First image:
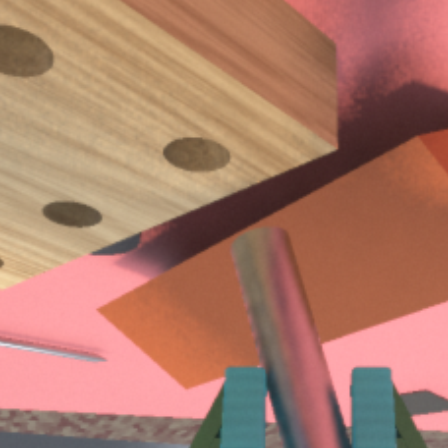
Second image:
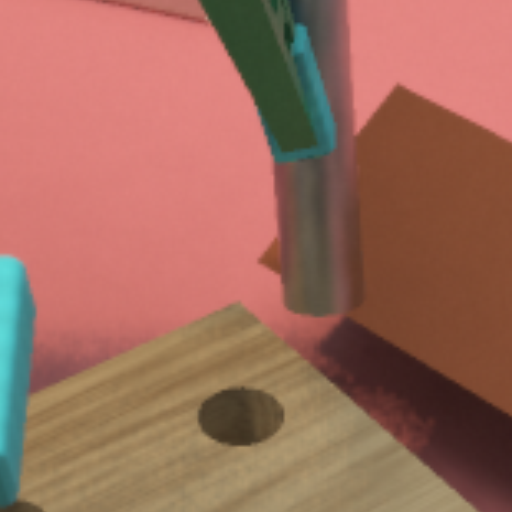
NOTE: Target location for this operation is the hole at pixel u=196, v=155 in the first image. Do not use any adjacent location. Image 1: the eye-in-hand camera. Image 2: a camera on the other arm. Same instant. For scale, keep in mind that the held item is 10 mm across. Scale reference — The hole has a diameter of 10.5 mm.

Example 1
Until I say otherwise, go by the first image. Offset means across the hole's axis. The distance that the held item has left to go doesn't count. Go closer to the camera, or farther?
Closer.
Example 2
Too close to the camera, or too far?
Too far.
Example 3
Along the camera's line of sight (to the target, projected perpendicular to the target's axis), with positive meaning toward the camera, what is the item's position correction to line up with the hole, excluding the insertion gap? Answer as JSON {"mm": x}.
{"mm": 8.5}
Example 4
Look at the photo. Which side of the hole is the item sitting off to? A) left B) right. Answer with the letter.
B
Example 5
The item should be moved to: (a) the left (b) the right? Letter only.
a
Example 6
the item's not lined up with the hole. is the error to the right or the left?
to the right
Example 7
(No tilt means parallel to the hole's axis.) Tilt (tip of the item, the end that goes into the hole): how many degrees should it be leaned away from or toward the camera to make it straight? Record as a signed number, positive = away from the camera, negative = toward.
-6°
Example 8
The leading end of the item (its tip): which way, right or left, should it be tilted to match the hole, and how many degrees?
Right, 14°
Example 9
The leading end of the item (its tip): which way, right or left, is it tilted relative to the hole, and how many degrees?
Left, 14°
